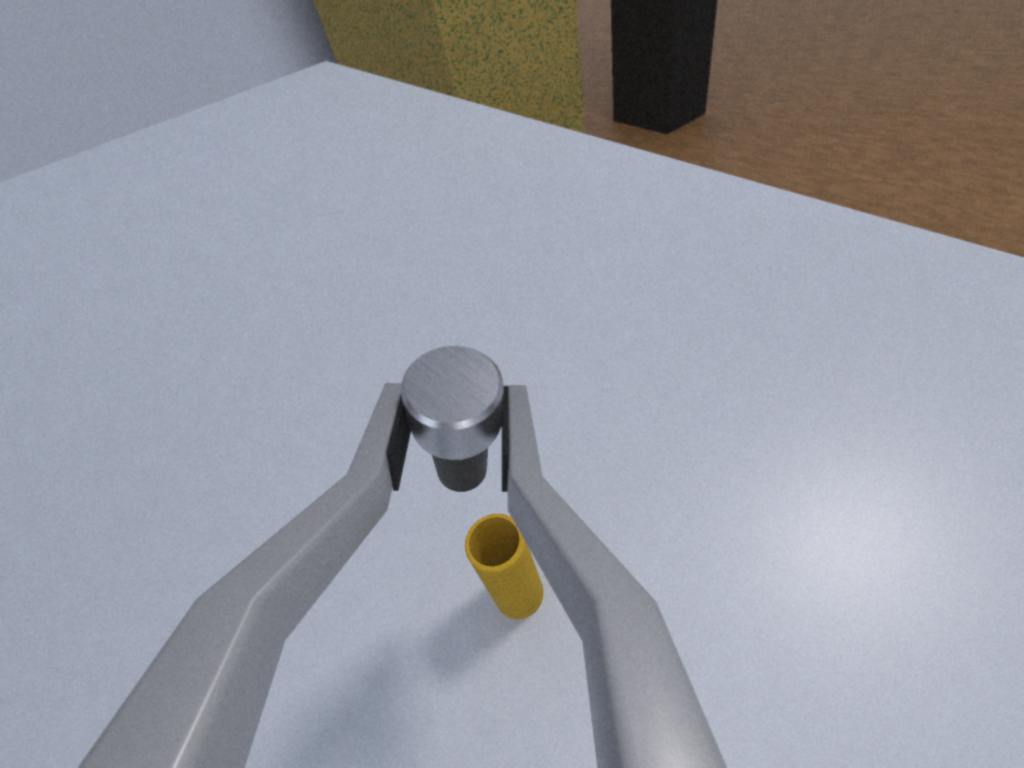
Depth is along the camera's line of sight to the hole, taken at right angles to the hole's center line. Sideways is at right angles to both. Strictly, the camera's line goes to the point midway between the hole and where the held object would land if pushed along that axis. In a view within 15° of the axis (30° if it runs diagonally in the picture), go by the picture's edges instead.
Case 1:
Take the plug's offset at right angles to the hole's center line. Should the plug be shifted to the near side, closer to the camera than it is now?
Yes
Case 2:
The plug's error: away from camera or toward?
Away from the camera.
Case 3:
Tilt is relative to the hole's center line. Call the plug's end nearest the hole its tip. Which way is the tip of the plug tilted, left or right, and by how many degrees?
Left, 7.6 degrees
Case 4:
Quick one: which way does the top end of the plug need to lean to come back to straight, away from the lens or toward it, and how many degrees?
Away from the lens, 12.8°
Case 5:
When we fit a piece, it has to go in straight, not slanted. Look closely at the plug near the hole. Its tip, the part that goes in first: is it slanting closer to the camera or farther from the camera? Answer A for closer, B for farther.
B
